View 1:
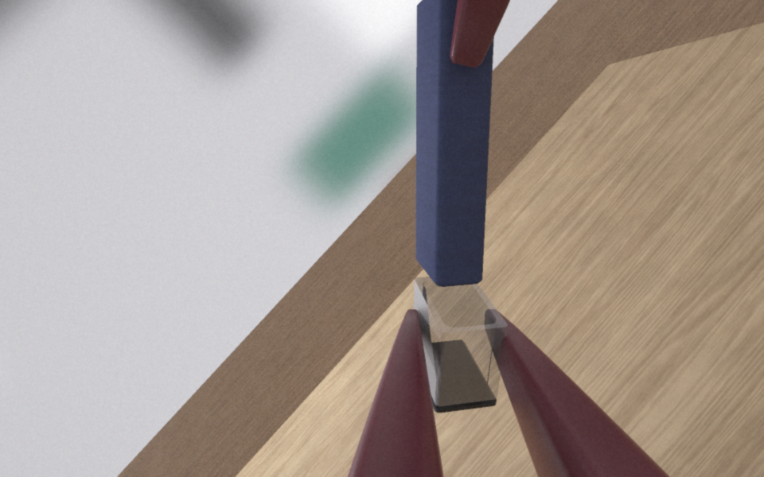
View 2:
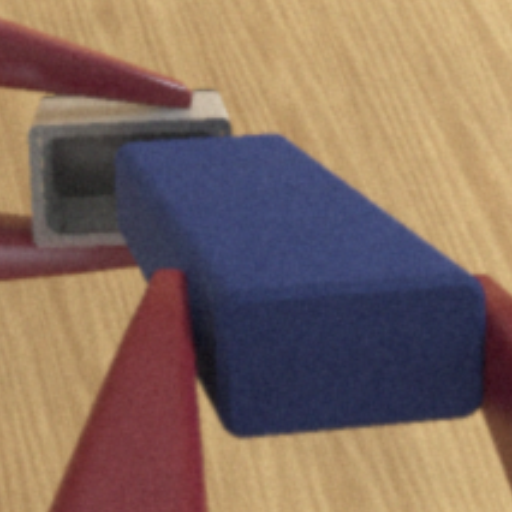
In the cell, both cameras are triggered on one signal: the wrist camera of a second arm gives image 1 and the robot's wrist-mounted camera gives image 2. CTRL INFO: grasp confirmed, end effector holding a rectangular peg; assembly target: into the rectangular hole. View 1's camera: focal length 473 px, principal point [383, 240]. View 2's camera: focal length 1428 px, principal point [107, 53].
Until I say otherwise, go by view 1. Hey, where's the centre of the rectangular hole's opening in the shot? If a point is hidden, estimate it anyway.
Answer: [457, 300]

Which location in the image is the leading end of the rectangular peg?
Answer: [446, 271]

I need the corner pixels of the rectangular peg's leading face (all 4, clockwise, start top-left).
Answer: [417, 260], [453, 257], [480, 283], [438, 287]

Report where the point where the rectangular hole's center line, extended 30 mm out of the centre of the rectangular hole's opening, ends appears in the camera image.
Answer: [464, 225]

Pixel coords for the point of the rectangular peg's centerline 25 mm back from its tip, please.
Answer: [448, 208]

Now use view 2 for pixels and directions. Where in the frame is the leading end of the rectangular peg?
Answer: [203, 185]

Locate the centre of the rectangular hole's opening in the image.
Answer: [131, 183]

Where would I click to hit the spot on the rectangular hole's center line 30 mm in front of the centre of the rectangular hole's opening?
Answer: [132, 222]

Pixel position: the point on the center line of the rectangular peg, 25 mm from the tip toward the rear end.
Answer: [230, 216]

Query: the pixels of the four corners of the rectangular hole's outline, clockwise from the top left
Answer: [40, 137], [218, 130], [222, 228], [45, 235]

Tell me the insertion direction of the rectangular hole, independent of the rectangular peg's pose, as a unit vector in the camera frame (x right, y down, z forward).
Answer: [0.01, -0.13, 0.99]

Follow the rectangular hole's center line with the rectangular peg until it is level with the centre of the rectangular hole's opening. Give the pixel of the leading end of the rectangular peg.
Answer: [201, 178]

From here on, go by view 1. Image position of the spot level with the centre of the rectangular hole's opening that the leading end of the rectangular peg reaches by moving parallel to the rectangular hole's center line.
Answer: [445, 282]

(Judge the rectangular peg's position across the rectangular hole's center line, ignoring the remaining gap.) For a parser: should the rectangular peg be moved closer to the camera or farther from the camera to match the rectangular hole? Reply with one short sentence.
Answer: It should be moved closer to the camera.

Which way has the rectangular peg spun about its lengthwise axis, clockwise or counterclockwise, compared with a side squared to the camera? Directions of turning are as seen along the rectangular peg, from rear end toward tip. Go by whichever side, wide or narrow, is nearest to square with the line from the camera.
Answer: counterclockwise

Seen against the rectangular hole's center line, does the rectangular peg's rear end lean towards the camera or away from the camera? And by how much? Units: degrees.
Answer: 7° away

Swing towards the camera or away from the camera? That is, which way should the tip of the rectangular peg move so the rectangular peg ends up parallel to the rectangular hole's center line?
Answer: away

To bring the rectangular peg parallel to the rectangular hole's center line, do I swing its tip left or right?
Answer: left

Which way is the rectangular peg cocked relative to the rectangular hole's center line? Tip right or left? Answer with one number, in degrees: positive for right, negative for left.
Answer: 3

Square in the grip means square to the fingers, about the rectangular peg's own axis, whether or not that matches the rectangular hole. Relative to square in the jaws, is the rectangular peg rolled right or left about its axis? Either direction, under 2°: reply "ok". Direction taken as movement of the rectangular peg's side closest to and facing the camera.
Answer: right
